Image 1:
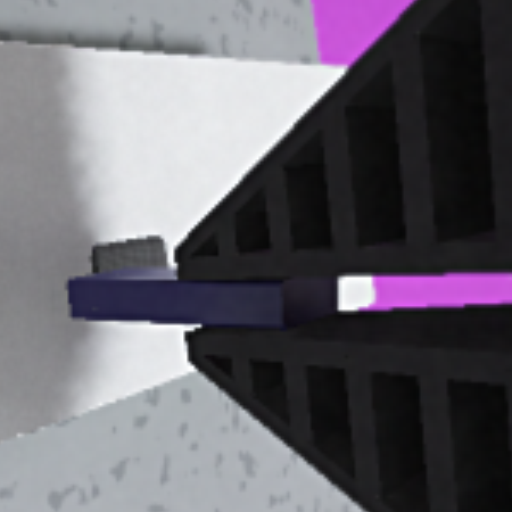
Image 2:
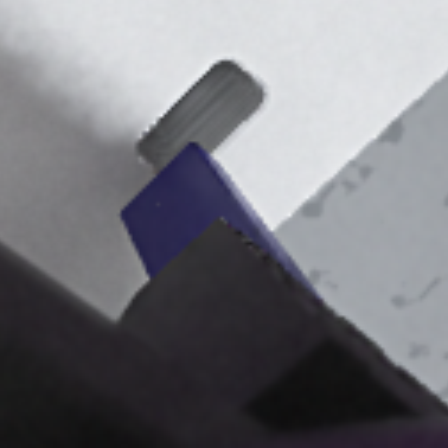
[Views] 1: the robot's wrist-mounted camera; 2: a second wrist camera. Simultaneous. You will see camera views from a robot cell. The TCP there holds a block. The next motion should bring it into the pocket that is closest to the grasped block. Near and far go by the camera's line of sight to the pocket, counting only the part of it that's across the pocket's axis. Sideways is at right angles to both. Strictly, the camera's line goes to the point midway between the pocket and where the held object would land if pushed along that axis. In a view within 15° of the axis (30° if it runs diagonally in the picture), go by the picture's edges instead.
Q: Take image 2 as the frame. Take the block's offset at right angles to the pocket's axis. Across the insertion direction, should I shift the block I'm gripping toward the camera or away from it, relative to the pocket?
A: I should shift it toward the camera.

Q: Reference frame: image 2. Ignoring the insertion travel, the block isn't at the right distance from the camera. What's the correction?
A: Bring it closer to the camera.

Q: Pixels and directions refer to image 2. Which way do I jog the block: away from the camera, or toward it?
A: toward

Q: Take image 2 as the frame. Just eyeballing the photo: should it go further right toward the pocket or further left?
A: It should go further right.

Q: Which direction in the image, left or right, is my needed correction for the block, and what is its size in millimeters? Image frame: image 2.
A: Right, 8 mm
